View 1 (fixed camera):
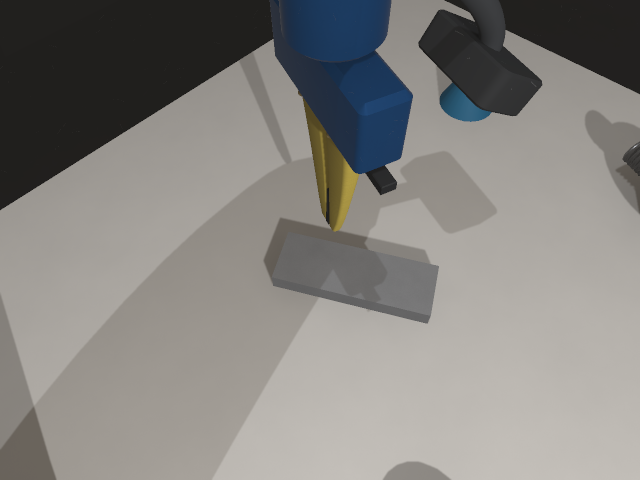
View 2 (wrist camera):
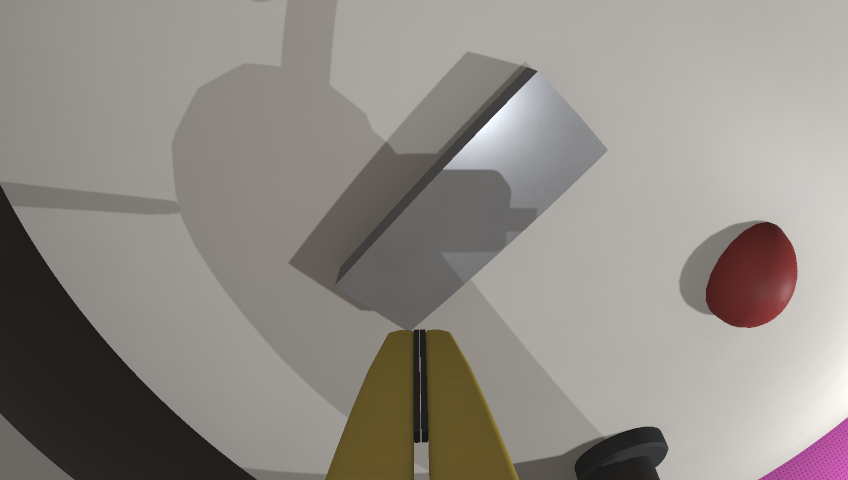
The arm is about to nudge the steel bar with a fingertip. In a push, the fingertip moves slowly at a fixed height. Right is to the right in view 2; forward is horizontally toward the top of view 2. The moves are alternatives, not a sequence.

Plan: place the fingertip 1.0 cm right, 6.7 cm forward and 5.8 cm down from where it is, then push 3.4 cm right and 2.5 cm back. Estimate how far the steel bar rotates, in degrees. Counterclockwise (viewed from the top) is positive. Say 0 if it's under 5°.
-23

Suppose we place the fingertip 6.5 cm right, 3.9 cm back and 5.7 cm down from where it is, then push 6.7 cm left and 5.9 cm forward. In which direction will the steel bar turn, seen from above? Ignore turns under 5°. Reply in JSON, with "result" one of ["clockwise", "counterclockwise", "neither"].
{"result": "clockwise"}

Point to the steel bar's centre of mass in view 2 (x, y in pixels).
[463, 213]

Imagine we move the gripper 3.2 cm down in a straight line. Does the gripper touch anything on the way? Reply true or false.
false

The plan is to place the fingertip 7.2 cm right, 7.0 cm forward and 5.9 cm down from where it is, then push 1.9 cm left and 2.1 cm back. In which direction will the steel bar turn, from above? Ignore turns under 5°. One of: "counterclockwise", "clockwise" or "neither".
neither

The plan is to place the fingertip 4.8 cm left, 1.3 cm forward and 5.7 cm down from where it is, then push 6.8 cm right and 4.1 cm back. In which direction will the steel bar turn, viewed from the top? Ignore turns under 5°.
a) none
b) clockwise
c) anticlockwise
c

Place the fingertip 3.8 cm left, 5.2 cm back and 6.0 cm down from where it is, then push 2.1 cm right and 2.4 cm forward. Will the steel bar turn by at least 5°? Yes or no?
No

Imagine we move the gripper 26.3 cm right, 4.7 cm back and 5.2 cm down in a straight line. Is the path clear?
No.

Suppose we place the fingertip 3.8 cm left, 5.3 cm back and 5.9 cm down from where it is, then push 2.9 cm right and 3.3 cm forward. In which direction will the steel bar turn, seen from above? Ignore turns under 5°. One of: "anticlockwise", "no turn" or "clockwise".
no turn

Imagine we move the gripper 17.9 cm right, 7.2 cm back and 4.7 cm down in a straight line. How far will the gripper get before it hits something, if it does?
All the way
